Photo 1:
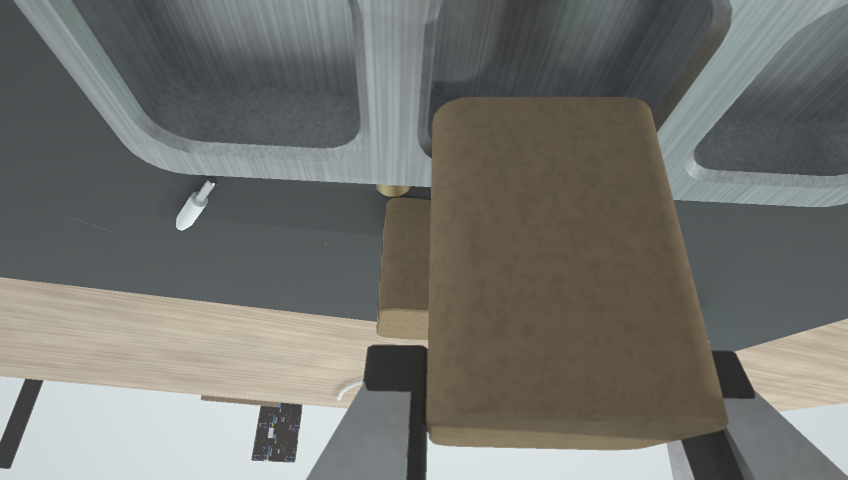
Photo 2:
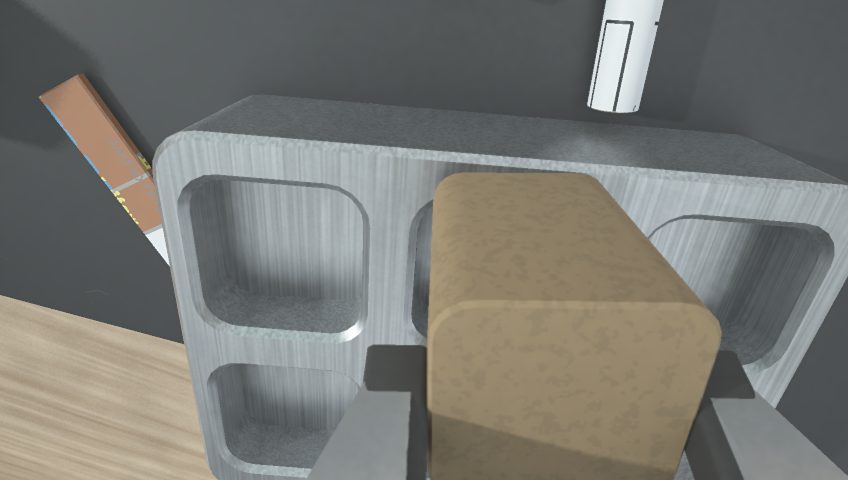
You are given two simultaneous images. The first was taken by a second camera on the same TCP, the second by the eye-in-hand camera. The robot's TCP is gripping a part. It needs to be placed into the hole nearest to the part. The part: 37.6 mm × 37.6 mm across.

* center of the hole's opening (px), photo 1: [550, 95]
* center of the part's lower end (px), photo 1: [527, 163]
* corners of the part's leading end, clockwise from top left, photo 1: [436, 96], [657, 97], [594, 212], [436, 210]
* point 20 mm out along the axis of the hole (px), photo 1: [562, 187]
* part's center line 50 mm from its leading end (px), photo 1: [552, 432]
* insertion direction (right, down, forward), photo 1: [0.02, -0.89, 0.46]
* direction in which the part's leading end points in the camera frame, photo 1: [0.02, -0.89, 0.46]
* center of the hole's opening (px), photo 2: [497, 284]
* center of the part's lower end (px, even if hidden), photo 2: [513, 249]
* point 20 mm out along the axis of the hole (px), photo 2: [506, 332]
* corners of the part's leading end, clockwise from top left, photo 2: [436, 174], [605, 175], [581, 314], [435, 312]
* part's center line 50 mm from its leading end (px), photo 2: [560, 411]
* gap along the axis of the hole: 5.5 mm
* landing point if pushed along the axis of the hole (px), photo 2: [510, 238]
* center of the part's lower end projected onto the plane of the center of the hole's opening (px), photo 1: [525, 141]
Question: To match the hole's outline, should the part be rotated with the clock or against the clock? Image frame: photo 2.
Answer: with
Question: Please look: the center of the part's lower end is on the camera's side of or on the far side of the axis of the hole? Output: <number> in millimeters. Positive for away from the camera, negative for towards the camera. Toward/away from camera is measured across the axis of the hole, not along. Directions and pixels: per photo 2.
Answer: -11.9
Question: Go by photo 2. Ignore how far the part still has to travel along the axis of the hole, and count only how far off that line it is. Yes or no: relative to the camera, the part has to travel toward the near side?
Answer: No
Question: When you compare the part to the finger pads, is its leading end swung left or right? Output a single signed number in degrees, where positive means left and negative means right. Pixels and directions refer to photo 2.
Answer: 0
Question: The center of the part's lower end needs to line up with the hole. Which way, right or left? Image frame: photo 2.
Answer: left
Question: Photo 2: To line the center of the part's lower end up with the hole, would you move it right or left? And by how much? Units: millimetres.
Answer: left, 5.7 mm
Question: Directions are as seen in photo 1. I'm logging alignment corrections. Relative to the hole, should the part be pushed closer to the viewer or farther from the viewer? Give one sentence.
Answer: It should be pushed closer to the viewer.
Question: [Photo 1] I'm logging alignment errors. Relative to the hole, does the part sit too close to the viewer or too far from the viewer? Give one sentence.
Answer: It sits too far from the viewer.
